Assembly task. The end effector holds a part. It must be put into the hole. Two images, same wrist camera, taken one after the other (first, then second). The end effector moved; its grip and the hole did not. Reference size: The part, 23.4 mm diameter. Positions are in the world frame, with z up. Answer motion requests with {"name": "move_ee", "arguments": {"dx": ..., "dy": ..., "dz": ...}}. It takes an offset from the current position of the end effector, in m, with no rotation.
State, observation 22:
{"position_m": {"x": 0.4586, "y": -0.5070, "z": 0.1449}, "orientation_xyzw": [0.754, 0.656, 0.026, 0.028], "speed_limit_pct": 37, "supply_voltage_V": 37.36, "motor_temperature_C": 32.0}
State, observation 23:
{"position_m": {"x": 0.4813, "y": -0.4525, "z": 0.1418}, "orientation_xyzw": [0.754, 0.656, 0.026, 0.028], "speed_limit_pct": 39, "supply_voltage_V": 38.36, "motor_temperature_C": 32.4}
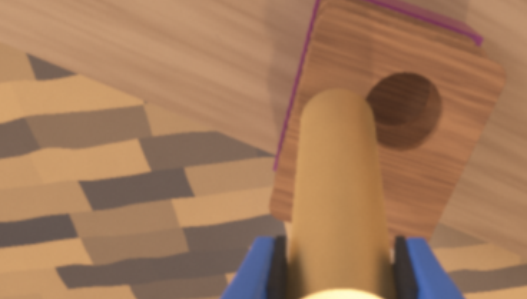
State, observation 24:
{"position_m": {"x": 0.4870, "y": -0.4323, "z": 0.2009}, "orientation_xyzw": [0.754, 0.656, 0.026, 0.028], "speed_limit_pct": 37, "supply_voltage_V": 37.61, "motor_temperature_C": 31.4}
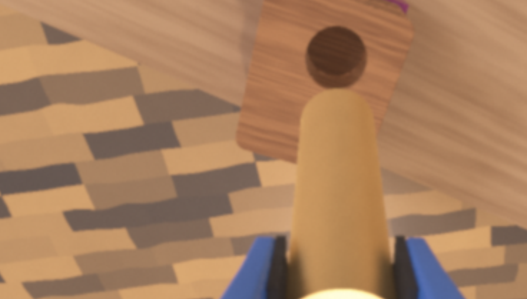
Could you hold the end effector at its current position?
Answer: {"name": "move_ee", "arguments": {"dx": 0.0000, "dy": 0.0000, "dz": 0.0000}}
